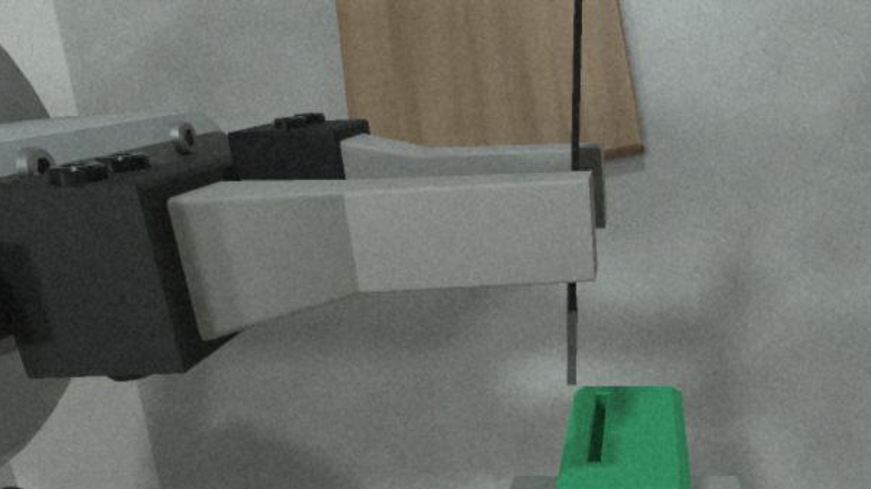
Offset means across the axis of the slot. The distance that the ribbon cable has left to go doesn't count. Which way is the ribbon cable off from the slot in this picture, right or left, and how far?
Left, 3.8 mm
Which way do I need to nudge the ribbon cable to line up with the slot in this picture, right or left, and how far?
Right, 3.8 mm
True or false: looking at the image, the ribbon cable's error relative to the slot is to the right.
False
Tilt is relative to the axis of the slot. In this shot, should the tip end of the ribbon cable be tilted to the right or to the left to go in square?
It should be tilted to the right.
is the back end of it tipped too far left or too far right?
right
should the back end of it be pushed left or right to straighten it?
left
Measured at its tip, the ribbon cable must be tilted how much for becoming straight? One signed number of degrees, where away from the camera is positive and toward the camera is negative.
+2.5°
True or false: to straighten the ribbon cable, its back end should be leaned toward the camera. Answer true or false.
true
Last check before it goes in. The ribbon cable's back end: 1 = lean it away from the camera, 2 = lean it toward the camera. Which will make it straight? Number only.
2
